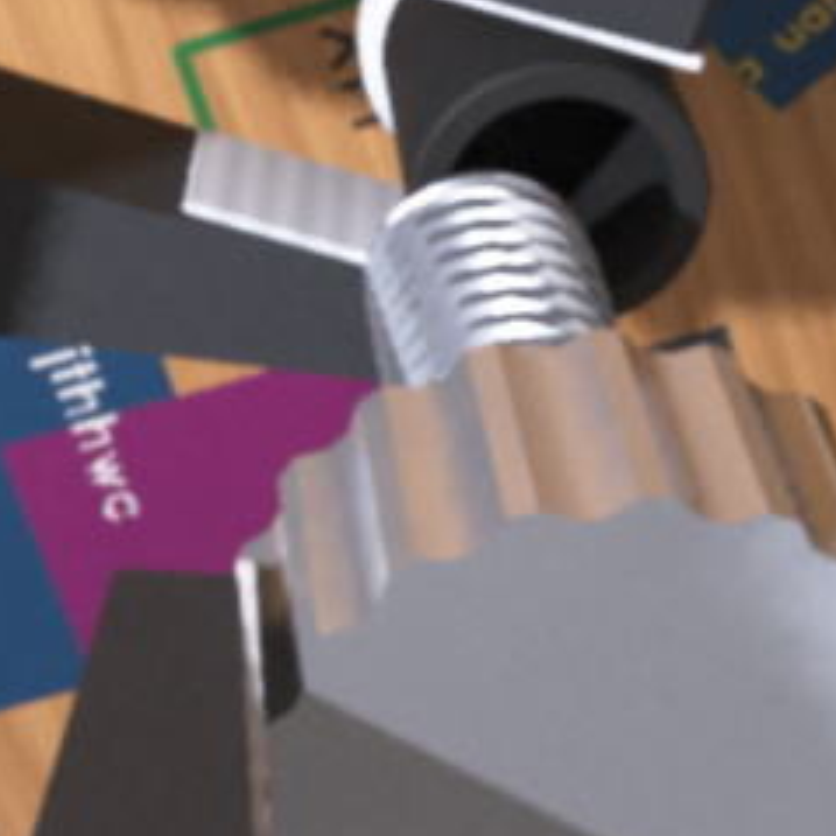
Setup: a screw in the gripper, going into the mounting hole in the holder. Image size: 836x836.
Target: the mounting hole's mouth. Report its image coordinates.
[560, 201]
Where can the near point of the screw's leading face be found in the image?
[453, 178]
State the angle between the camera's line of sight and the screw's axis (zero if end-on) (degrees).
36°
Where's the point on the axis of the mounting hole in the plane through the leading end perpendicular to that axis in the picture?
[583, 279]
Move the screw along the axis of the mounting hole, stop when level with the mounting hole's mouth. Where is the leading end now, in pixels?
[458, 187]
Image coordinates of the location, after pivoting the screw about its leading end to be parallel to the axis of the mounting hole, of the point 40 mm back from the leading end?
[561, 645]
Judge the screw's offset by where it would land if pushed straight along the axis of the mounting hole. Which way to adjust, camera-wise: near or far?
Far.
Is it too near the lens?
Yes
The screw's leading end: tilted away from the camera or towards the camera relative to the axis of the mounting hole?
towards
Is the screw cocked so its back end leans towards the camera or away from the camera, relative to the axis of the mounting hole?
away
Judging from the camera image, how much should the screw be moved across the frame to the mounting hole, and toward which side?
7 mm toward the right
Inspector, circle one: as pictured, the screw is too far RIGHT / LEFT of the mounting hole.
Left
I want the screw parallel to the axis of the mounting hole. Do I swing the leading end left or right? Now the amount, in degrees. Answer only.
right, 1°
